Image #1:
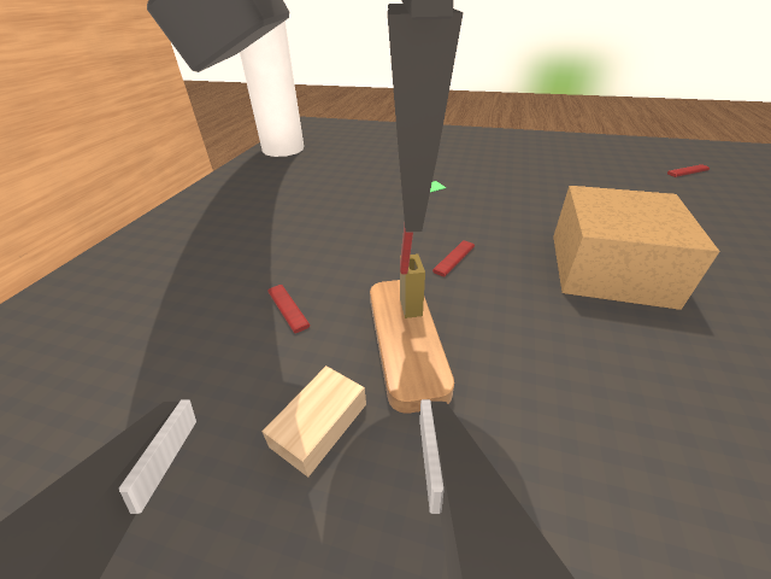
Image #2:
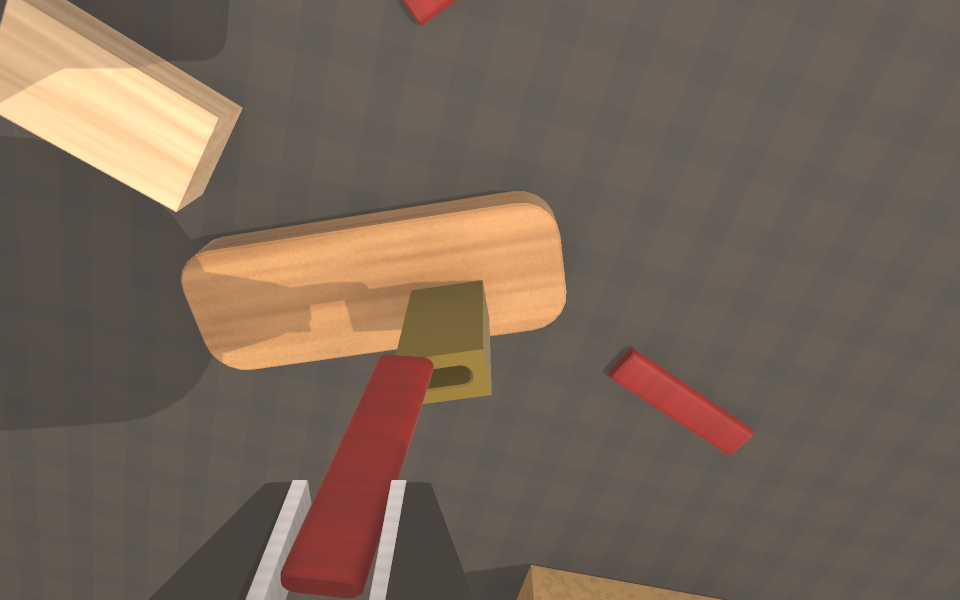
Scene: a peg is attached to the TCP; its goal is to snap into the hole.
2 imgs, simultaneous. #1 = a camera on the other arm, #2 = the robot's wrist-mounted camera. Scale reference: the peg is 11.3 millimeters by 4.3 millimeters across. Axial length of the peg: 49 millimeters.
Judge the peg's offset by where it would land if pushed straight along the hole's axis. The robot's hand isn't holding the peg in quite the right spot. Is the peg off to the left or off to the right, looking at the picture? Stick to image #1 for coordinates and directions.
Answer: It's off to the left.
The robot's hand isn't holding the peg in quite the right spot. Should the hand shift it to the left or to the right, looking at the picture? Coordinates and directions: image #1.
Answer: It should shift it to the right.
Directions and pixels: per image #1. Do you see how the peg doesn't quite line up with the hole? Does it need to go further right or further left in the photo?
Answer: It needs to go further right.
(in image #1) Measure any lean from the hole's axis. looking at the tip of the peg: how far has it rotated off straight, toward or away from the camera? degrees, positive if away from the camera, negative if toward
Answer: +7°
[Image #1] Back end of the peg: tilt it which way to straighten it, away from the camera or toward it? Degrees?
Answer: Away from the camera, 7°
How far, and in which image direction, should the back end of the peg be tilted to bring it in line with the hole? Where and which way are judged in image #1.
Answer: 5° to the left
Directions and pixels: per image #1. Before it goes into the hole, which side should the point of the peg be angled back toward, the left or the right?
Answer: It should be angled back toward the right.
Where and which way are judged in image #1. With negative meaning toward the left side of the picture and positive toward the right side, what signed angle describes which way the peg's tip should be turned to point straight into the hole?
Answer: +5°
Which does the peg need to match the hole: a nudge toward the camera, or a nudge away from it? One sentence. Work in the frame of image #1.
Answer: It needs a nudge away from the camera.
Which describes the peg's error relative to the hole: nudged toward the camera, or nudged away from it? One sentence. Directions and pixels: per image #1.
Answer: It's nudged toward the camera.
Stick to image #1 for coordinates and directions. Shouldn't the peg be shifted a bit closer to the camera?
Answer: No
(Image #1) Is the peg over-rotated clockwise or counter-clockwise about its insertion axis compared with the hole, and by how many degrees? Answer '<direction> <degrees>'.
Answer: clockwise 9
